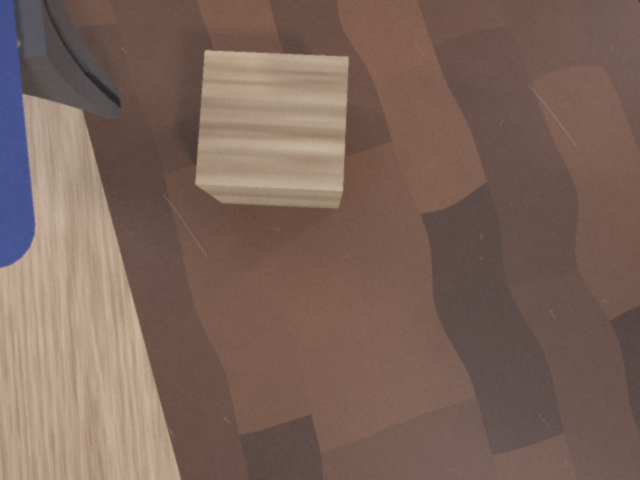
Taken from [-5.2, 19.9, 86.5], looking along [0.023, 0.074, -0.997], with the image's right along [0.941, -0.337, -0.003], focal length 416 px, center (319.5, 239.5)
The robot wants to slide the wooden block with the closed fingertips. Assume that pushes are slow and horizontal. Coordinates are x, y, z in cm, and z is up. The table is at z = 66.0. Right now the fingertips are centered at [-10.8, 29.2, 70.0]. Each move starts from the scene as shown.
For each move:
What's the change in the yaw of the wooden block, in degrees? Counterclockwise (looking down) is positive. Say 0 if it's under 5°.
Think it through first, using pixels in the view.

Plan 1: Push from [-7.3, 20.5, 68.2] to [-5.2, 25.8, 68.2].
Center of mass: [278, 137]
Path: [270, 276] to [277, 148]
The line of the push goes through the center of mass.
That leaves almost no lever to turn it.
Answer: 0

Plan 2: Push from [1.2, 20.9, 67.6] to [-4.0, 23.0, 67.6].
Center of mass: [278, 137]
Path: [445, 204] to [321, 199]
Looking along the push, its line passes 2.6 cm left of the center of mass.
Pushing on the left turns it clockwise.
Answer: -12

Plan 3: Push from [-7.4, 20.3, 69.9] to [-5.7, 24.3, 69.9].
Center of mass: [278, 137]
Path: [265, 282] to [271, 172]
The line of the push goes through the center of mass.
That leaves almost no lever to turn it.
Answer: 0

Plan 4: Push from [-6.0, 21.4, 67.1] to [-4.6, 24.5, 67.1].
Center of mass: [278, 137]
Path: [293, 247] to [299, 176]
Looking along the push, its line passes 1.0 cm right of the center of mass.
Pushing on the right turns it counterclockwise.
Answer: 16

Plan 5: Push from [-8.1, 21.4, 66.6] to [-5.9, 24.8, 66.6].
Center of mass: [278, 137]
Path: [253, 263] to [272, 182]
Looking along the push, its line passes 0.1 cm left of the center of mass.
That leaves almost no lever to turn it.
Answer: 0
